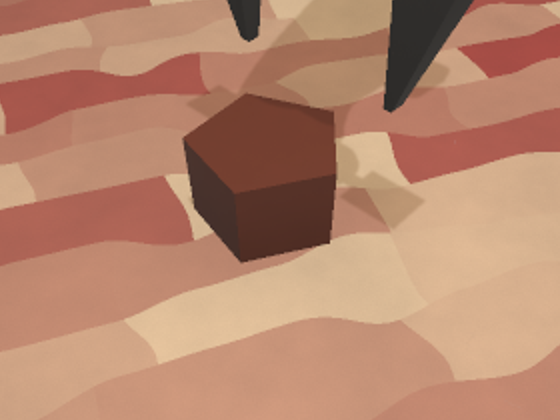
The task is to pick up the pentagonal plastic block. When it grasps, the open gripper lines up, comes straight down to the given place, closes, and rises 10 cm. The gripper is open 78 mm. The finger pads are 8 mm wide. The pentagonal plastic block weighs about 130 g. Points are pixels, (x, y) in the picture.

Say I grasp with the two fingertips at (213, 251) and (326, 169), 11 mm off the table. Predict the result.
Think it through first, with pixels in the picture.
Way in: a finger hits the pentagonal plastic block at (334, 117).
Answer: A finger hits the pentagonal plastic block on the way in.
